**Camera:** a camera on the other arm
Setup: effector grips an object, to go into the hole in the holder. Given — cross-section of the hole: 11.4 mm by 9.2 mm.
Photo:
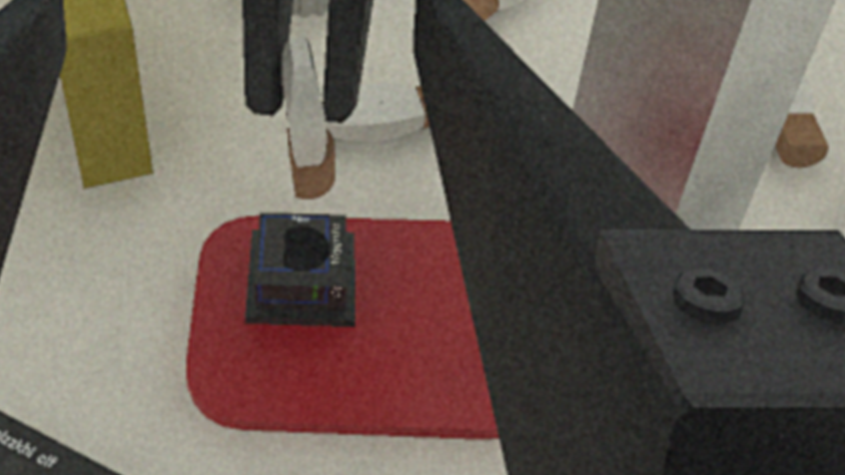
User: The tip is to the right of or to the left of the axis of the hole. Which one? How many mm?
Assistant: Right, 1 mm
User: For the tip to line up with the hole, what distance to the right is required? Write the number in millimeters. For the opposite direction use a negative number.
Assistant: -1
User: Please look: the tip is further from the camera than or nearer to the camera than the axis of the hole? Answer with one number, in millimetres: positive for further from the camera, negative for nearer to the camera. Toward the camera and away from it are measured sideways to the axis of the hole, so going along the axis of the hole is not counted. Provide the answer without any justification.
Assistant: 0
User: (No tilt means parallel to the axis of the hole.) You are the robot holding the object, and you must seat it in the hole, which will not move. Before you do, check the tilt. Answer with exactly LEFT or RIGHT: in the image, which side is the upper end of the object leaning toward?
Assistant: LEFT
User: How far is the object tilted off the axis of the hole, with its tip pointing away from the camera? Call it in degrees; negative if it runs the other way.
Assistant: 6
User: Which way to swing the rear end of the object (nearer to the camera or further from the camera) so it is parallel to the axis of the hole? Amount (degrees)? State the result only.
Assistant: Further, 6 degrees
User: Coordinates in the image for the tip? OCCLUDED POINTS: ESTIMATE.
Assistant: (308, 177)
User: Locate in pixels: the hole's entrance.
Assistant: (301, 248)
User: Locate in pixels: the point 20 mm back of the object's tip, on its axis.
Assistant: (303, 110)
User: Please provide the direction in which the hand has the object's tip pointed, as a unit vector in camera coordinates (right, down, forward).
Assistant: [0.07, 0.69, 0.72]
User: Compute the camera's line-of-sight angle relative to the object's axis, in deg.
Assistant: 35 degrees
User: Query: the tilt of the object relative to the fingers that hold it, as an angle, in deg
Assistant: 41 degrees
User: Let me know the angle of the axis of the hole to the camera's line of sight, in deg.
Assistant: 38 degrees
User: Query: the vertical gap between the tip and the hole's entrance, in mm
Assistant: 21 mm
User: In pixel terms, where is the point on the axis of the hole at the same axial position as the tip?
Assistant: (301, 178)
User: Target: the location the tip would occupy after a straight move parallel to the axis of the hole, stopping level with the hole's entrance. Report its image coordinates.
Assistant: (307, 247)
